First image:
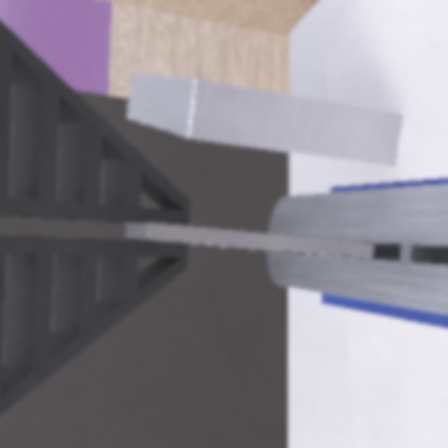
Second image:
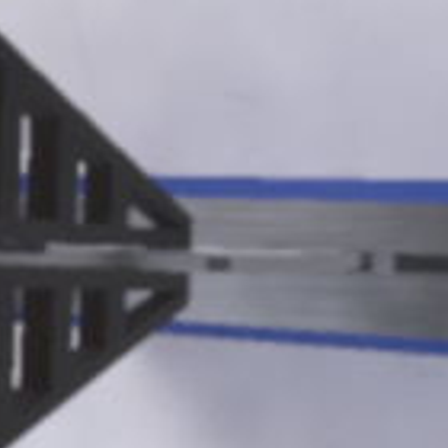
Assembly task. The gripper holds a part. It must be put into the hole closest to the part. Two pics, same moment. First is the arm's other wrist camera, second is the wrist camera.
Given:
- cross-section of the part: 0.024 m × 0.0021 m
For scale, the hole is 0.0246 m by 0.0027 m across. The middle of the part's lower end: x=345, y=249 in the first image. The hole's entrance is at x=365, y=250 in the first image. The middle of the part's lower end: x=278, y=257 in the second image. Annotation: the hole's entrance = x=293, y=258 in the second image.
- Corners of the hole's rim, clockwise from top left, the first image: x=334, y=240, x=401, y=243, x=400, y=261, x=333, y=256
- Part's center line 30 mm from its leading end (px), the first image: x=149, y=231
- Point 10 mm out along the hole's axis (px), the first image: x=306, y=244
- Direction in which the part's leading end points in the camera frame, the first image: [0.91, 0.07, 0.41]
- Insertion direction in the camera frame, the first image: [0.88, 0.07, 0.47]
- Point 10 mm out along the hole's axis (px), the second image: x=251, y=259
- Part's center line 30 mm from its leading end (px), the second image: x=146, y=259
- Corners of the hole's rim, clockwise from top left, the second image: x=218, y=245, x=373, y=251, x=372, y=272, x=218, y=264
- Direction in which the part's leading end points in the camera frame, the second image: [0.33, -0.06, 0.94]
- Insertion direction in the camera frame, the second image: [0.39, -0.05, 0.92]
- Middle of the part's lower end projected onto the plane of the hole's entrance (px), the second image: x=292, y=257
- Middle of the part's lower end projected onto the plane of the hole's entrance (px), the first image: x=365, y=251
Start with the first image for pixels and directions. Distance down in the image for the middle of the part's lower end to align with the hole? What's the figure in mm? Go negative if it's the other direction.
-0.2
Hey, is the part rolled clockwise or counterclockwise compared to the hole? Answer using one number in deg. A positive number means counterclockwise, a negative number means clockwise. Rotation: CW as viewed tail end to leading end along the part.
0
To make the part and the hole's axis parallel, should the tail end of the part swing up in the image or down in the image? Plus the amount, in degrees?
0 deg
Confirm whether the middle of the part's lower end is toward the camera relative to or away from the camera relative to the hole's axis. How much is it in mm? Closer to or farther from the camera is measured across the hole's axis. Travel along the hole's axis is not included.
Toward, 0.2 mm
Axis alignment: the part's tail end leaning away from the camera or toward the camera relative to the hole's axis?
Away
